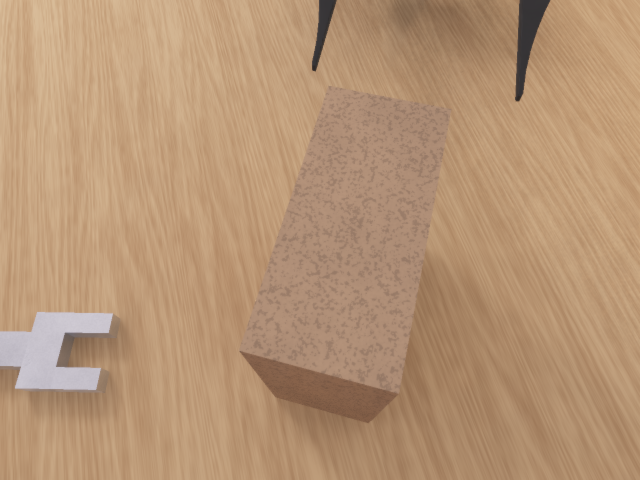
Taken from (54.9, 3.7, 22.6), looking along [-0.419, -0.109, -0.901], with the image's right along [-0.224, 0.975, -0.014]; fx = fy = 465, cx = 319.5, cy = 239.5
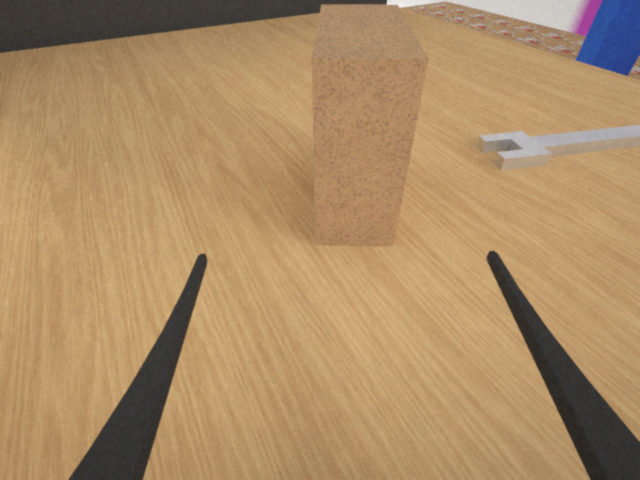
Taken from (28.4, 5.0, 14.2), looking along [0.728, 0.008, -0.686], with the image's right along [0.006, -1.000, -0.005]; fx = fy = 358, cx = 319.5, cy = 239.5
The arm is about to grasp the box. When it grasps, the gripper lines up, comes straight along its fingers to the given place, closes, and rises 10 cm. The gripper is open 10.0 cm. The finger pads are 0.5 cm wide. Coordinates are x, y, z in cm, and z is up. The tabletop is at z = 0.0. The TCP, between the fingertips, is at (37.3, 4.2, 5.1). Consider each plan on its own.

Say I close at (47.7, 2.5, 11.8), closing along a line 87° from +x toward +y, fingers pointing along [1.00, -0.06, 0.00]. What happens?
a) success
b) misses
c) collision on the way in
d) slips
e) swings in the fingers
b

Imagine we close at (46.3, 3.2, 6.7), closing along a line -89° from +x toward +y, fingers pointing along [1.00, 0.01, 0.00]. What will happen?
It's held firmly, and lifts cleanly.

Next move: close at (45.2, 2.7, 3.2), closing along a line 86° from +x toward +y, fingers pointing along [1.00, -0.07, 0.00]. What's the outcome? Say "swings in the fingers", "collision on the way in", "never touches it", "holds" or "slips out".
holds
